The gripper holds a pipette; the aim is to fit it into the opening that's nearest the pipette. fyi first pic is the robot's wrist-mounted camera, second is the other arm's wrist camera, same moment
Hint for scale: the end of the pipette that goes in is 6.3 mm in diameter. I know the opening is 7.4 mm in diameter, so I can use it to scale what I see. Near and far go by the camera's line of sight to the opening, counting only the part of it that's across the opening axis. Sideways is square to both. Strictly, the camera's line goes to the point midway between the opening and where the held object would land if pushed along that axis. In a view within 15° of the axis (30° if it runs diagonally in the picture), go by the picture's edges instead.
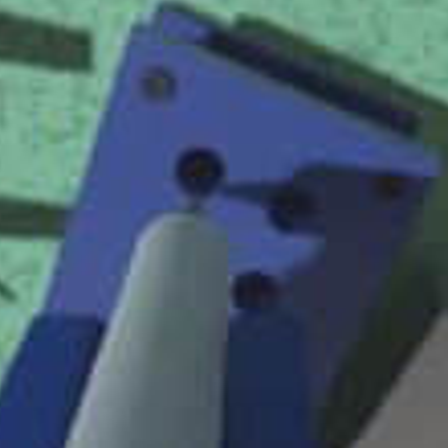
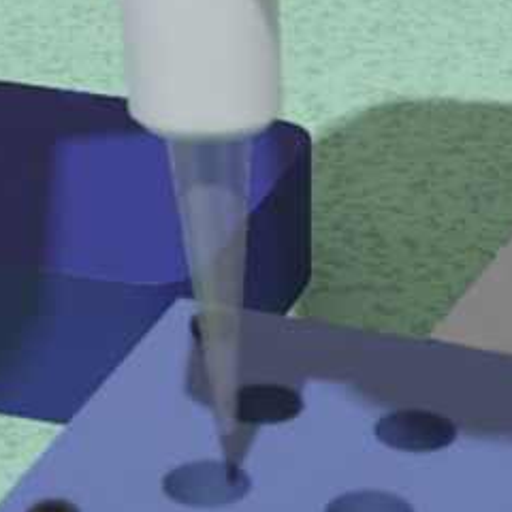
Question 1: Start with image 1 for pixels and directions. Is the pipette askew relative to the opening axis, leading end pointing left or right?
Left

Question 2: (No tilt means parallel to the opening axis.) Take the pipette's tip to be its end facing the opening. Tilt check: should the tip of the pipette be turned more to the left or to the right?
right

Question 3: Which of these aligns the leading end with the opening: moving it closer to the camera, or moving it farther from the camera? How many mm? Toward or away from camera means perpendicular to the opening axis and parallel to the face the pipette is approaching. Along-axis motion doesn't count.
Closer, 2 mm

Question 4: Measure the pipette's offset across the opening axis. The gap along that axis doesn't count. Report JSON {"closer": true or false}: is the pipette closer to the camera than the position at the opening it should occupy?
{"closer": false}

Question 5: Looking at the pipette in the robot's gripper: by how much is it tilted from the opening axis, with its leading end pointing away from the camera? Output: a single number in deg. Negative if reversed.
2

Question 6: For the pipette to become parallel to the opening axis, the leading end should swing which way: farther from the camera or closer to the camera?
Closer
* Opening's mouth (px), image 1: x=200, y=172
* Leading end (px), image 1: x=197, y=196
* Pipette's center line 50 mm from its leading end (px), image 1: x=165, y=351
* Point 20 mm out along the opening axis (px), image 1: x=185, y=219
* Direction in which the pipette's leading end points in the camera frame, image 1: [-0.04, -0.45, 0.89]
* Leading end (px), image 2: x=227, y=430
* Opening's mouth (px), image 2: x=206, y=483
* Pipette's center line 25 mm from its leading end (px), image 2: x=207, y=117
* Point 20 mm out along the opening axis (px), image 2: x=197, y=254
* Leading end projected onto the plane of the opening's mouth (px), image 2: x=229, y=482
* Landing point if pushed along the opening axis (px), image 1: x=200, y=185

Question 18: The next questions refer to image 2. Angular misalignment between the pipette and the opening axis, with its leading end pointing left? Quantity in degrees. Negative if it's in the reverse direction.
-2

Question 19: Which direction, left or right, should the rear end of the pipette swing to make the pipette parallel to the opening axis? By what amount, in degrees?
Right, 2 deg
